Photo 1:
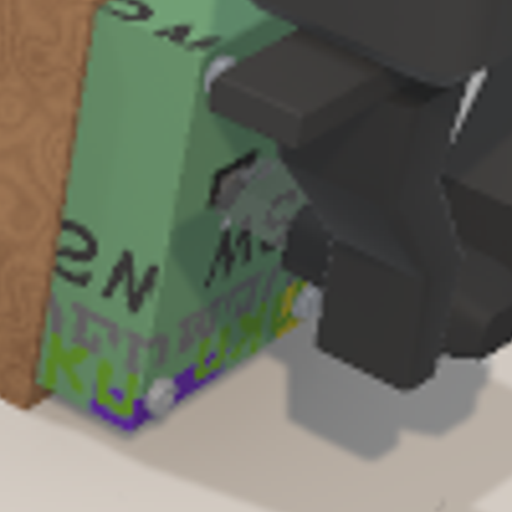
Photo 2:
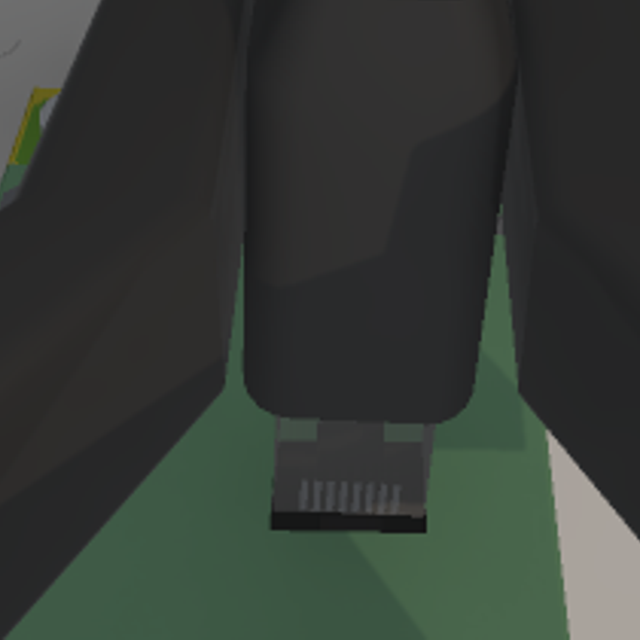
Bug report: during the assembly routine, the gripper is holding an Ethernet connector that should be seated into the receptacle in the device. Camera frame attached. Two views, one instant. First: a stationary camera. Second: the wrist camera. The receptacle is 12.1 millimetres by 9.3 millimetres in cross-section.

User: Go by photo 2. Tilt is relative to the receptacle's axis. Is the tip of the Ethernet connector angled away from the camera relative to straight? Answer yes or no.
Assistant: no
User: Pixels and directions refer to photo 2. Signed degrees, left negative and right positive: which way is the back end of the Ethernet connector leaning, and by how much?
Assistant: +3°
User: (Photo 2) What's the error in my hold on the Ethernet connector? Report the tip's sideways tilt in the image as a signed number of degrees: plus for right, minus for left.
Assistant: -3°
